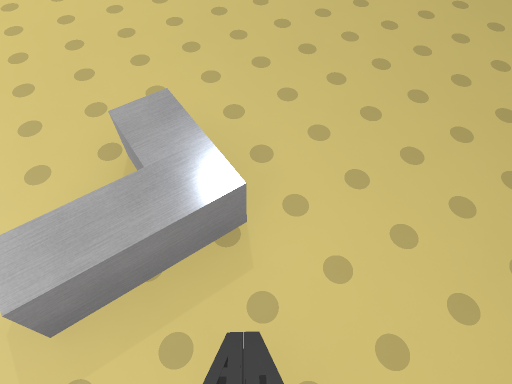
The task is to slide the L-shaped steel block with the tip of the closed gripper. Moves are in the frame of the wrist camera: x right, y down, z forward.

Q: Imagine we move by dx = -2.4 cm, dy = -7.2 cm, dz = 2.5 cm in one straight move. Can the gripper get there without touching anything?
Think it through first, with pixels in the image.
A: Path of the gripper's tip: (243, 352) to (184, 136)
Height above the table: 1.0 cm to 3.1 cm
After 4.0 cm, a finger hits the L-shaped steel block at (196, 214).
Answer: No.

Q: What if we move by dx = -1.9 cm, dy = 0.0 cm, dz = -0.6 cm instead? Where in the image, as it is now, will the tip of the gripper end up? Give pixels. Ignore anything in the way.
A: (180, 361)

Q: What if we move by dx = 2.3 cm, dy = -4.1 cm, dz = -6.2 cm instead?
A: (401, 263)
